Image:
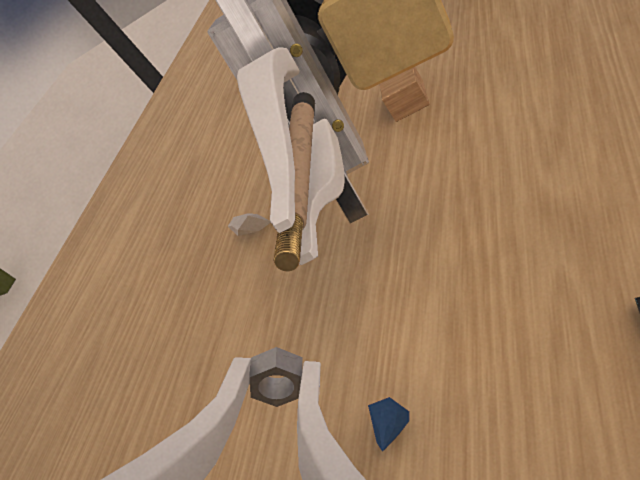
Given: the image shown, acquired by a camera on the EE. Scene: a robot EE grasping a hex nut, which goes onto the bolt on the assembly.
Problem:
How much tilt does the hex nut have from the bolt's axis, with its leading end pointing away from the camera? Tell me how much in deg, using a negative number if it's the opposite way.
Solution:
0.0
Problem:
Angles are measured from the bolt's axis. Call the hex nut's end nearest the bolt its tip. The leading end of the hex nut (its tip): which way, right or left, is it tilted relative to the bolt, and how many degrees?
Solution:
Left, 3.0°
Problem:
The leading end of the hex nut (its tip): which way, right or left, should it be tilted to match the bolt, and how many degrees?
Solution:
Right, 3.0°
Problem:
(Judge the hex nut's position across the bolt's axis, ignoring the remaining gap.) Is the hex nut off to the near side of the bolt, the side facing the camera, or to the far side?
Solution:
far
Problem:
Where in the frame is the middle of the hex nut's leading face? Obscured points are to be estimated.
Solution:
(277, 366)
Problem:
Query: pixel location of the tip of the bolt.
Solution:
(286, 261)
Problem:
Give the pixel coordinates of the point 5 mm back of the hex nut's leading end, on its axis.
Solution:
(276, 387)
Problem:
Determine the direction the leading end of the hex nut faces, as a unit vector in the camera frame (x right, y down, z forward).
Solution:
[-0.03, -0.58, 0.81]
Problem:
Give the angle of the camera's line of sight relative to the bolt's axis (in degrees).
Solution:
37.5
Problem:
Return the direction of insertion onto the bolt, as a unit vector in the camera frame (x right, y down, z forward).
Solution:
[0.02, -0.58, 0.82]
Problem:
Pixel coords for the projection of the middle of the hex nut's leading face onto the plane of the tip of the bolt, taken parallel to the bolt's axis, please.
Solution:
(286, 278)
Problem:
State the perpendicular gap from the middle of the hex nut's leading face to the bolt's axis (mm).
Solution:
4.8
